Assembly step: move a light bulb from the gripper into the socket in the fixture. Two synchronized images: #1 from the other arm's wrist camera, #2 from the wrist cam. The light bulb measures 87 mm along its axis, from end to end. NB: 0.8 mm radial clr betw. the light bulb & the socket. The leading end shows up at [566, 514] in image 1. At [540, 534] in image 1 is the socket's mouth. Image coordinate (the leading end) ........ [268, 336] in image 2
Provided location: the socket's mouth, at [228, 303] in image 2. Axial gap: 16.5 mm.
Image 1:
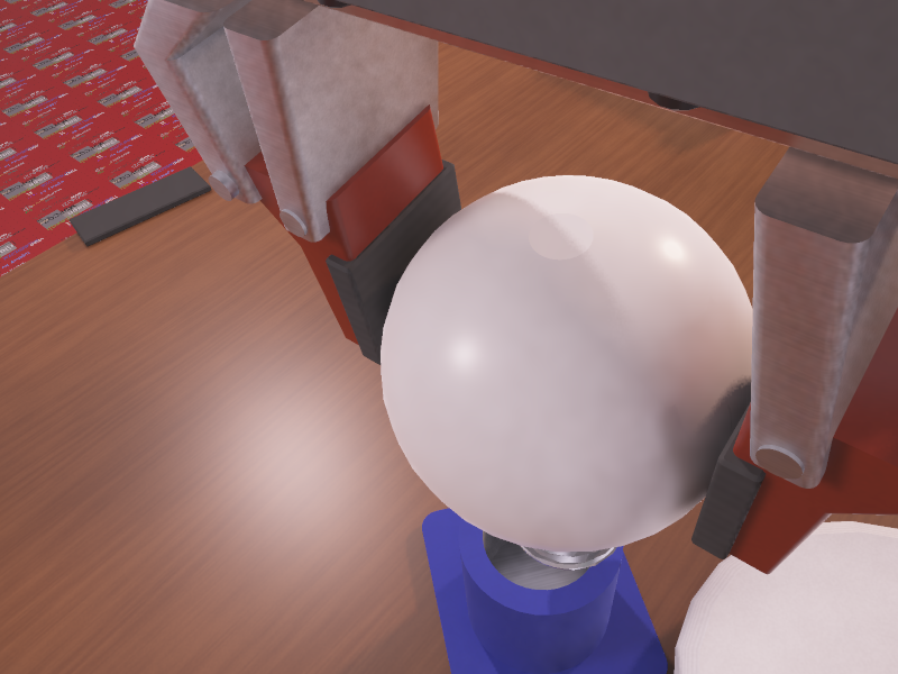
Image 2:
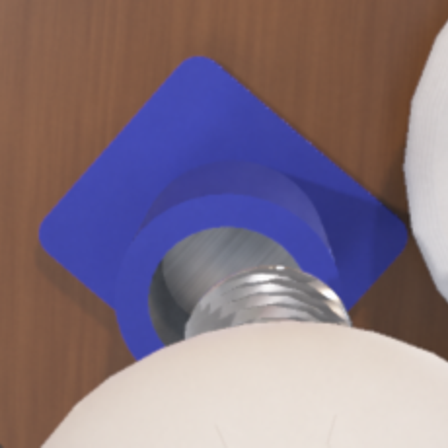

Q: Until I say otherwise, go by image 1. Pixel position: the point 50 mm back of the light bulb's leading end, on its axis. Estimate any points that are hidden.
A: [564, 393]

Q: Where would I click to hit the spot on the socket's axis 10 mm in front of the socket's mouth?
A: [540, 513]

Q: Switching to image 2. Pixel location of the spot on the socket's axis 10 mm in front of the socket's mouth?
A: [226, 321]

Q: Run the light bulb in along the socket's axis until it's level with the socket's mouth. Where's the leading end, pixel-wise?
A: [267, 304]

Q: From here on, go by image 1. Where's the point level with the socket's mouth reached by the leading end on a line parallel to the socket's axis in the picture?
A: [563, 550]

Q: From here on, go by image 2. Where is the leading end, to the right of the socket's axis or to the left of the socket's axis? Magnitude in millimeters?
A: Right, 6.6 mm

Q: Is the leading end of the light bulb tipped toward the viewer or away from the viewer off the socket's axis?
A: Toward

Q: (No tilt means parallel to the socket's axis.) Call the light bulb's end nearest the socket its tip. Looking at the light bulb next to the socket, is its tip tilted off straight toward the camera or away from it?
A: Its tip is tilted off toward the camera.

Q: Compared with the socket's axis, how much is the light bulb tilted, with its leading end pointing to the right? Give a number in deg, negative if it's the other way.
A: -1

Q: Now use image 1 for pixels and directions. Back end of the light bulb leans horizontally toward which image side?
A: Left

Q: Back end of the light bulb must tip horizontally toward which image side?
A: Right
